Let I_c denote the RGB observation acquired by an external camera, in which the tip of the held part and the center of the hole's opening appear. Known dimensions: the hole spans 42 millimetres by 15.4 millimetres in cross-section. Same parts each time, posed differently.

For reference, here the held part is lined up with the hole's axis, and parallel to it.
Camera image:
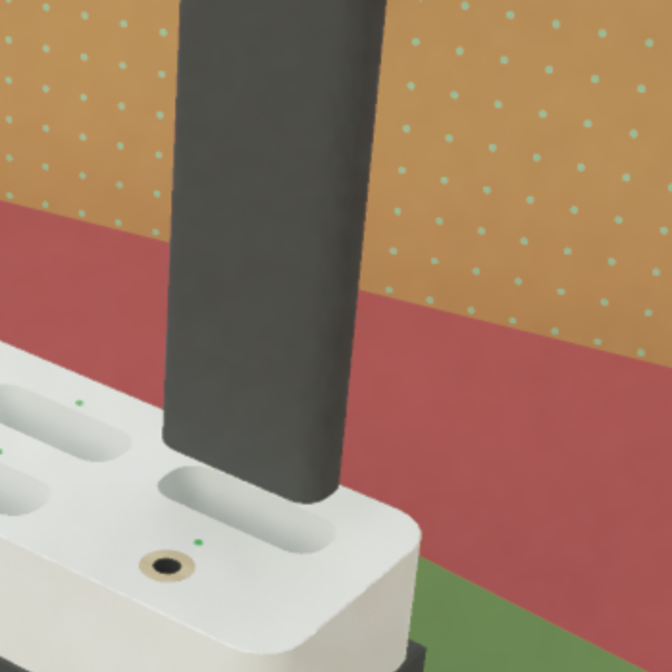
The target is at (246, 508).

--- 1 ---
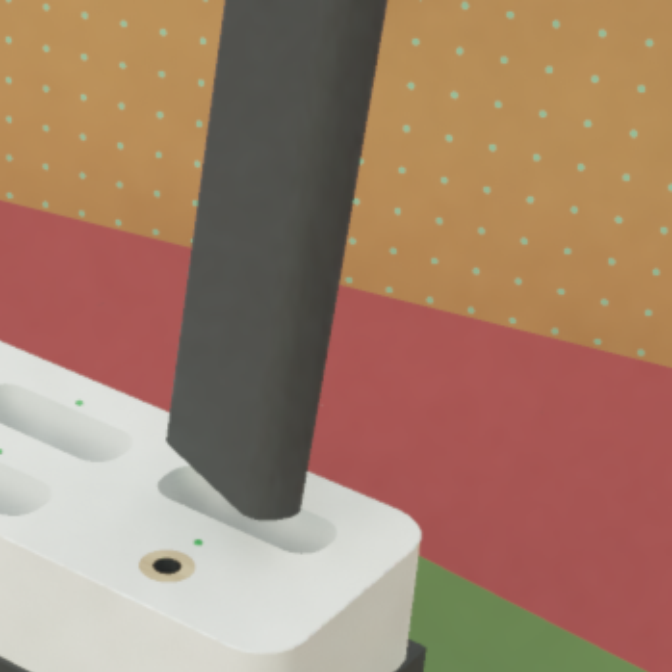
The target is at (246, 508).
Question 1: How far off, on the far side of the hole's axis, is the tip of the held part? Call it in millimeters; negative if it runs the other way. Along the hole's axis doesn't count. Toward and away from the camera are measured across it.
-1.5

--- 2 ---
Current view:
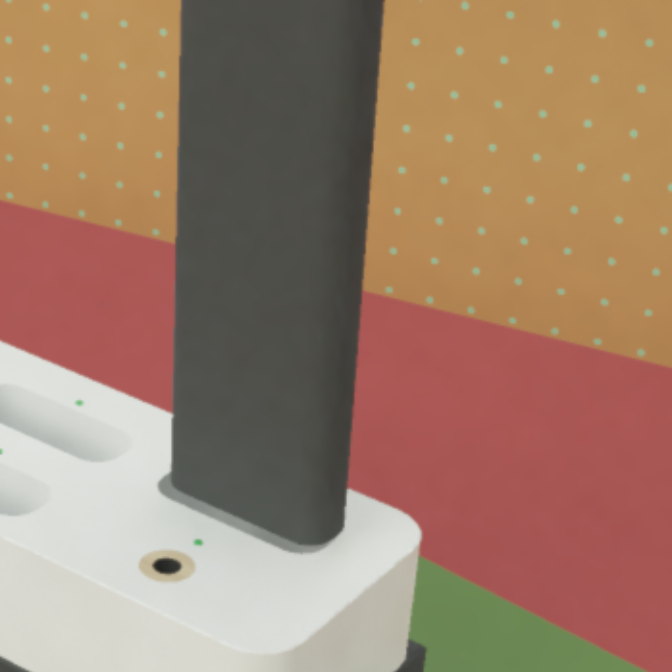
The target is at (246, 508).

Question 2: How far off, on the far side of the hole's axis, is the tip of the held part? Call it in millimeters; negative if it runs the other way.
-1.3

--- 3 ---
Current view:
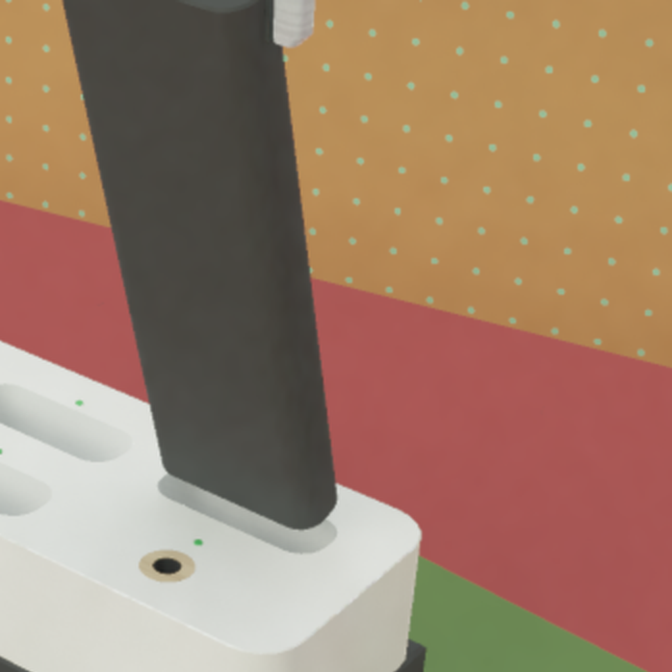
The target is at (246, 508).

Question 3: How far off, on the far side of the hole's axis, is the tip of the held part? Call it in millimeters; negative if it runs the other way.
0.0

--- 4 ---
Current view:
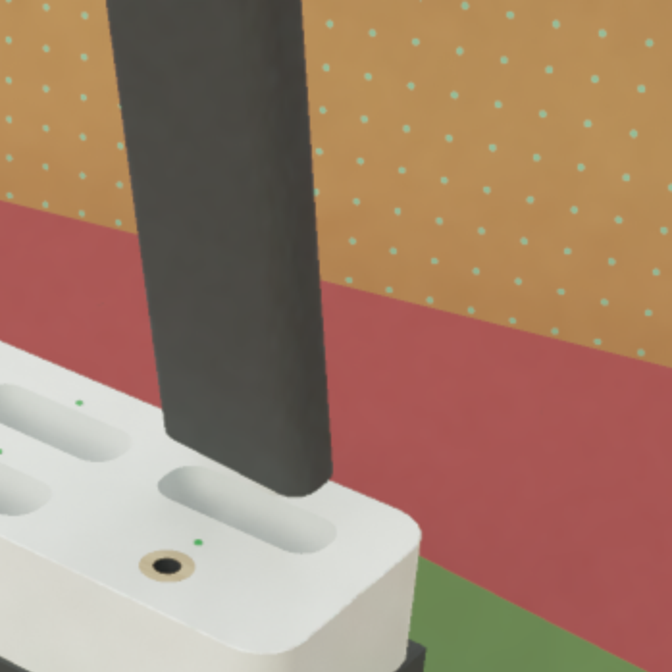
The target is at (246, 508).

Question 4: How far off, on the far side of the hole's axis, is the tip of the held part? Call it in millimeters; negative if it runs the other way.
2.9

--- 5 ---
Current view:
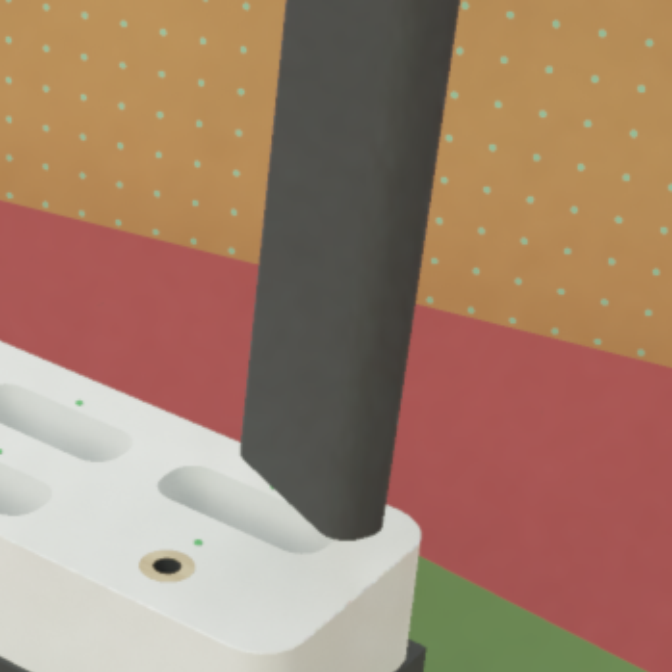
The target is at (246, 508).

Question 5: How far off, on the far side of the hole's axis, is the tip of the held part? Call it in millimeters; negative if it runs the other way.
-12.9

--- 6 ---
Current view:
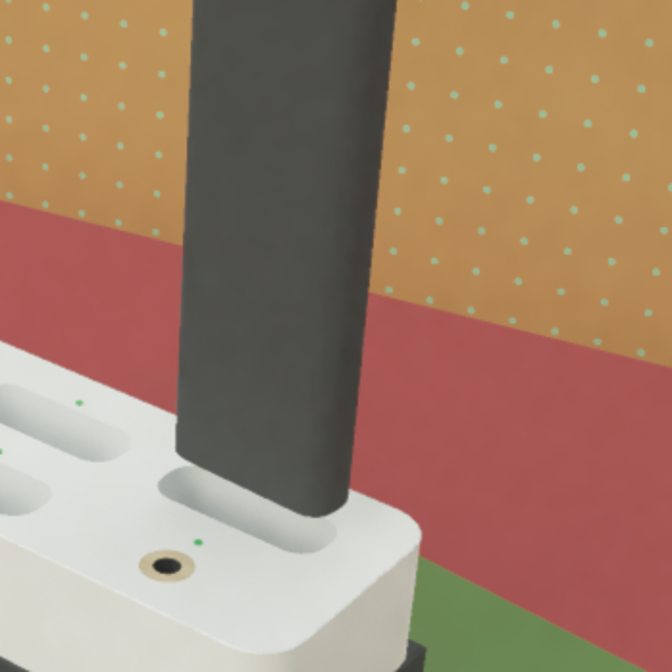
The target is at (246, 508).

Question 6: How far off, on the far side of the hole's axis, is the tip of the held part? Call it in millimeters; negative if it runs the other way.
0.5

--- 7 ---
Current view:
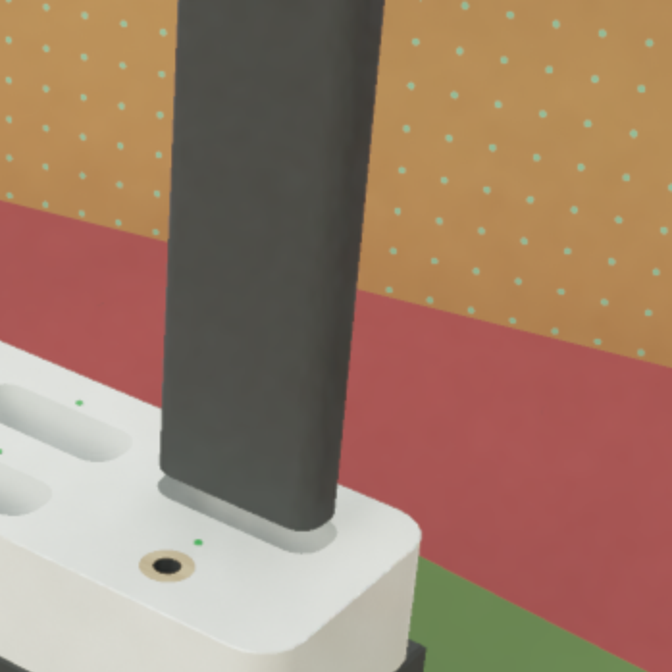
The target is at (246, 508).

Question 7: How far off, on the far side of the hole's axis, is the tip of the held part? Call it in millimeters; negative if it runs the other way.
-0.3
